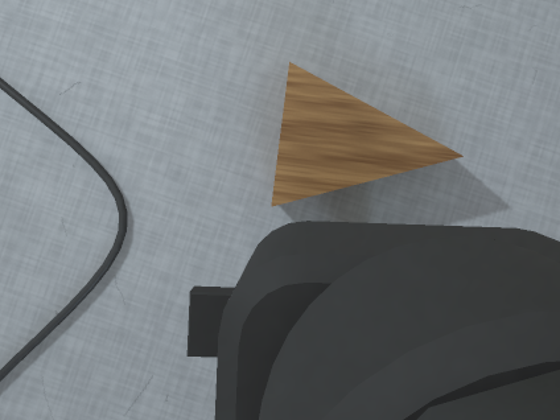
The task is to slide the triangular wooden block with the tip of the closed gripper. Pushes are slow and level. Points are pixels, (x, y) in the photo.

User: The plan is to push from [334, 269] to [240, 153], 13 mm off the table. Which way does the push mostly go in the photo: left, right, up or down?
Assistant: up

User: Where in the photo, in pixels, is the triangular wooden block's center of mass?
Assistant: [340, 141]

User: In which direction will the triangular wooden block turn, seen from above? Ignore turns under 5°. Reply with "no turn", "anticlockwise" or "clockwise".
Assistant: clockwise
